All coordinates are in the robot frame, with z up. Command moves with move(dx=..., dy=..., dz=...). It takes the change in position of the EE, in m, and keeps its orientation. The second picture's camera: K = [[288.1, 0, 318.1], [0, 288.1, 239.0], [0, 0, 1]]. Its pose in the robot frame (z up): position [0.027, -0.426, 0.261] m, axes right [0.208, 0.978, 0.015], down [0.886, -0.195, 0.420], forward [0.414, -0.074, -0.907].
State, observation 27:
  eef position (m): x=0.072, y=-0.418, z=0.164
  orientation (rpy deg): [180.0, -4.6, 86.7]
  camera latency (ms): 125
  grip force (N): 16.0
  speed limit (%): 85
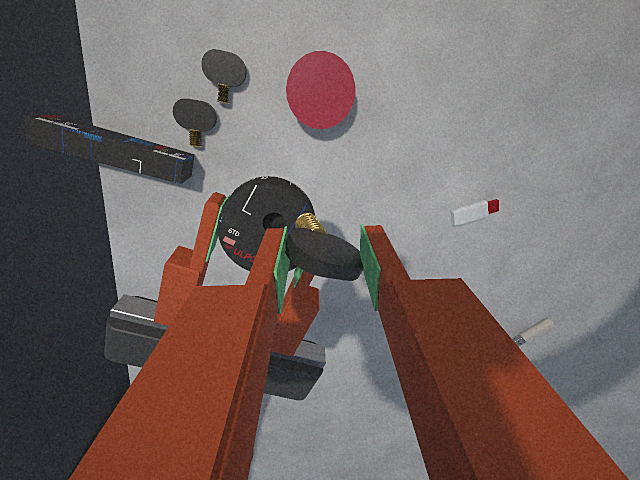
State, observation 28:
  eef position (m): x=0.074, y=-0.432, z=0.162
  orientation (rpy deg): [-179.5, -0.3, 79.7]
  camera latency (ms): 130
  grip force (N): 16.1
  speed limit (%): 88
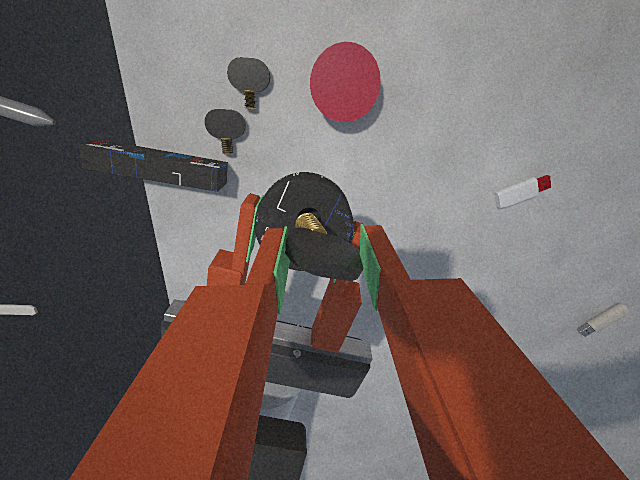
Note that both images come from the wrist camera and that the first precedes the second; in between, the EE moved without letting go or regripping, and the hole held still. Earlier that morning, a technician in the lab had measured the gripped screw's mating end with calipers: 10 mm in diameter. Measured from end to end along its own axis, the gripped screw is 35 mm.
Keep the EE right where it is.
move(dx=0.000, dy=0.000, dz=0.000)
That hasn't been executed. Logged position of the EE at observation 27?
x=0.072, y=-0.418, z=0.164
